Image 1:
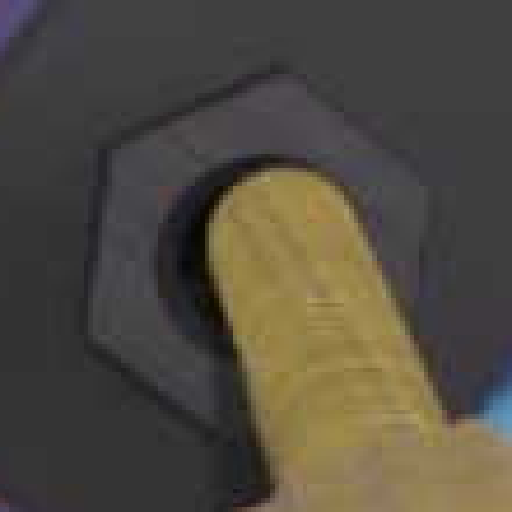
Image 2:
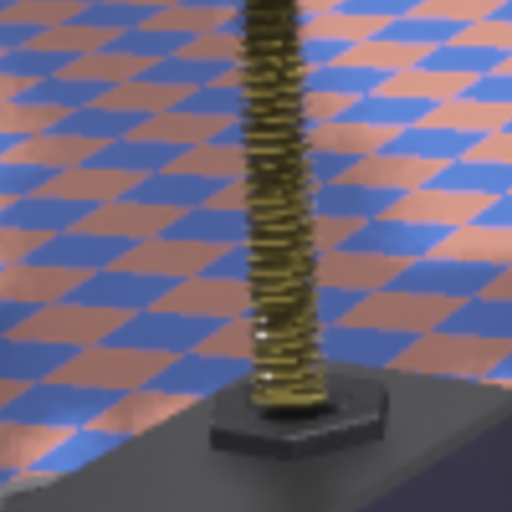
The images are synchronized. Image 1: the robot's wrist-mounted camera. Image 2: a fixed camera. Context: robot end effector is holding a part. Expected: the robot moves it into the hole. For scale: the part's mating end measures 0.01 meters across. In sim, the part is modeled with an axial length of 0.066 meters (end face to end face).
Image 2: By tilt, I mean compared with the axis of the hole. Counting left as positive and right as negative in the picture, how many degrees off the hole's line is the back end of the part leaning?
-4°
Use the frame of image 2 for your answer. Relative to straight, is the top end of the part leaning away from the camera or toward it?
It leans 12 degrees away from the camera.
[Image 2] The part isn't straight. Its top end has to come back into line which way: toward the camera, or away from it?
toward
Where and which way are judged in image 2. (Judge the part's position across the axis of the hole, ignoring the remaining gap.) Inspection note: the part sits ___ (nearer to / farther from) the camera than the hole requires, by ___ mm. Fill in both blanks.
Nearer to, 1.8 mm
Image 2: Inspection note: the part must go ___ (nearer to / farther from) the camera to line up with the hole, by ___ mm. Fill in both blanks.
Farther from, 1.8 mm
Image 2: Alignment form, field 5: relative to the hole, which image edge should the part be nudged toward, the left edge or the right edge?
Right edge
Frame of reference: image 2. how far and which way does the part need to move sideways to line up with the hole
1.1 mm right
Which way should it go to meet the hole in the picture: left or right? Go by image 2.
Right
